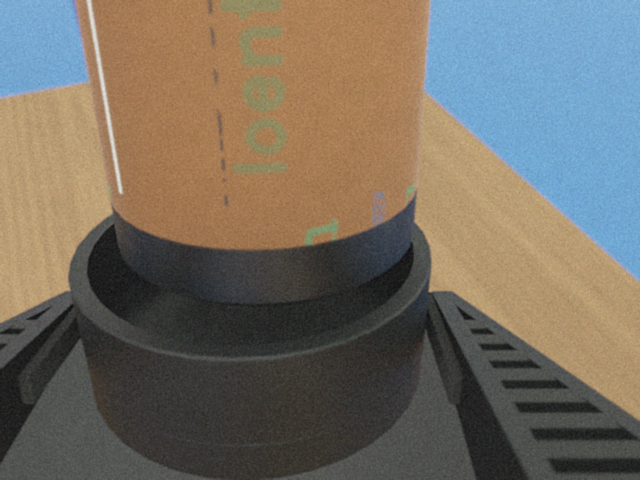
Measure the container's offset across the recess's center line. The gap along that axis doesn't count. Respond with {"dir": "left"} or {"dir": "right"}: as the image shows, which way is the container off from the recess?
{"dir": "right"}
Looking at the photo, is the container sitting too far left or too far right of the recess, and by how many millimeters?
Too far right, 3 mm
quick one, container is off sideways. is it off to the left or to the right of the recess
to the right
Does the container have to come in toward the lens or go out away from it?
in
